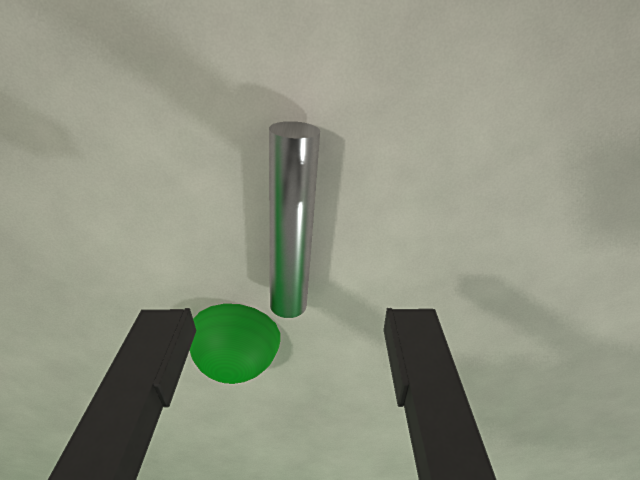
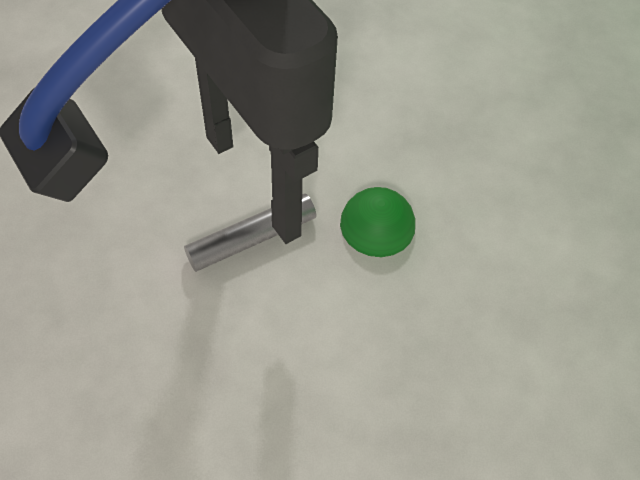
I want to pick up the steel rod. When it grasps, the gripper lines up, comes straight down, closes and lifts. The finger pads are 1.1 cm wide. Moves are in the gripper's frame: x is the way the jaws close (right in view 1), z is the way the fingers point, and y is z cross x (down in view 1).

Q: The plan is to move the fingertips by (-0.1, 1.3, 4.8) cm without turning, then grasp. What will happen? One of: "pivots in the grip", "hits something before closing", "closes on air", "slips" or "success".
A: success

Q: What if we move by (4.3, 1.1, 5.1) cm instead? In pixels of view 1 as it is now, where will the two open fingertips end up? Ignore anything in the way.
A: (322, 251) and (458, 250)

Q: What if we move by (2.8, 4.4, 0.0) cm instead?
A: (286, 395) and (443, 395)

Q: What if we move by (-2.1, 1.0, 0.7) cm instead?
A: (147, 322) and (321, 322)

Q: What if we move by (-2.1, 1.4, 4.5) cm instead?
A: (181, 264) and (320, 264)
